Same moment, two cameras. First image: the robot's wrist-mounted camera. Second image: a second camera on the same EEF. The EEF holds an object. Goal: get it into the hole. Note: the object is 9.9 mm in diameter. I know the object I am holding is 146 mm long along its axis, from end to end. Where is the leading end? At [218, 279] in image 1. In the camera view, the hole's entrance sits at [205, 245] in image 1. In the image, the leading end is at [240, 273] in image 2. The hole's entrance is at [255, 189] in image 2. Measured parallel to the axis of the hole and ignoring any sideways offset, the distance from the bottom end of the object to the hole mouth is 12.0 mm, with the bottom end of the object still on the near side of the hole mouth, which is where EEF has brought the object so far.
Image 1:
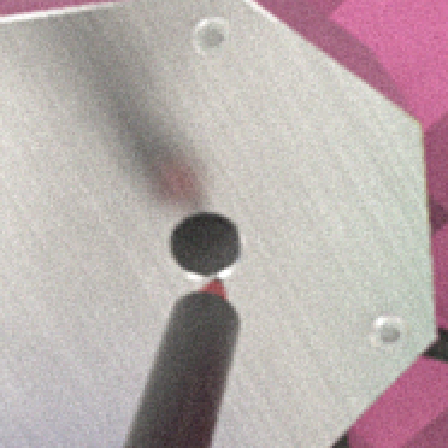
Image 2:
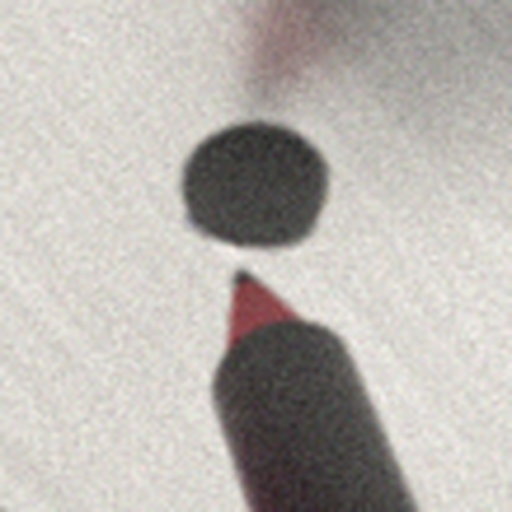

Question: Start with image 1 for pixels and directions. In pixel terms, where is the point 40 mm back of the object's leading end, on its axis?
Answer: [178, 410]
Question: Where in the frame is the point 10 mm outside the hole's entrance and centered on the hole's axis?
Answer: [211, 273]
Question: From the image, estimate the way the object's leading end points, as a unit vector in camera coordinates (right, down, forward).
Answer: [0.34, -0.30, 0.89]
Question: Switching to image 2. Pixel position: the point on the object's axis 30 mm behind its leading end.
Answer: [332, 507]
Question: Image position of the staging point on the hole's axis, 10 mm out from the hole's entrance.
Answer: [252, 257]
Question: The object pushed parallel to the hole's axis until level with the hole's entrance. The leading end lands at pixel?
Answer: [244, 190]
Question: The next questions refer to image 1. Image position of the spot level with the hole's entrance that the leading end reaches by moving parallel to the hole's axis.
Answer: [210, 246]
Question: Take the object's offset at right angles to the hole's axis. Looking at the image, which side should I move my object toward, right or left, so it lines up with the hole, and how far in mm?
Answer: Left, 0.7 mm
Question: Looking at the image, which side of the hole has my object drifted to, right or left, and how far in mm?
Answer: Right, 0.7 mm
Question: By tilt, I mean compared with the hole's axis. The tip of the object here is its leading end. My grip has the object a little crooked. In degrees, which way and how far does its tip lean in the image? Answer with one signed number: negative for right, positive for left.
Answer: -12°
